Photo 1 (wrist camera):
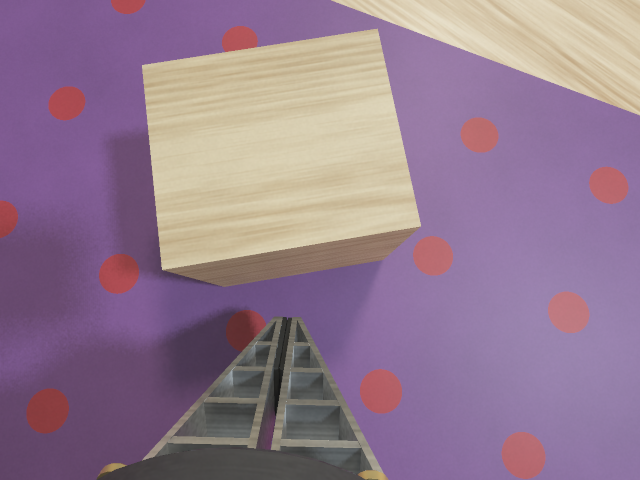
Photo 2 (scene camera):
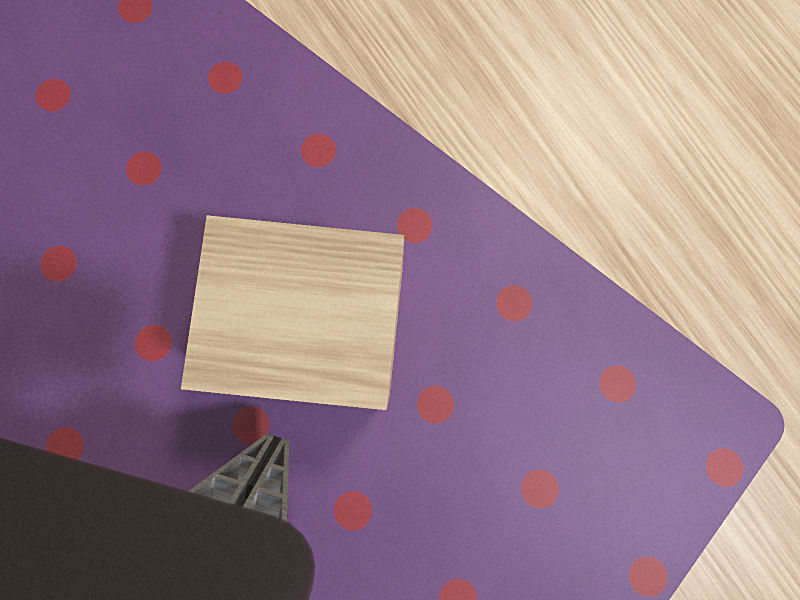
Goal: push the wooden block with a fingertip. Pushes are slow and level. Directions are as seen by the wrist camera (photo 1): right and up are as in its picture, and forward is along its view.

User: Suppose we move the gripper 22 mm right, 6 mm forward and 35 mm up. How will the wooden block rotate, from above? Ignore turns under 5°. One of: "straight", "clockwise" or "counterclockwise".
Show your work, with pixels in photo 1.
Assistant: The push goes from [287, 338] to [361, 221].
In photo 1, it goes mostly up.
The center of mass is at [286, 182].
The push's line passes right of the center of mass.
Pushing up, right of the center of mass, turns it counterclockwise.
Answer: counterclockwise

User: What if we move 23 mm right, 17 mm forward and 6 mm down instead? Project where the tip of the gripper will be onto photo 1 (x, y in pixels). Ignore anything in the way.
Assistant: [358, 344]

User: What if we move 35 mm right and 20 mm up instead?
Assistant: [407, 269]

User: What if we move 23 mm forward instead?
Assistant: [293, 323]
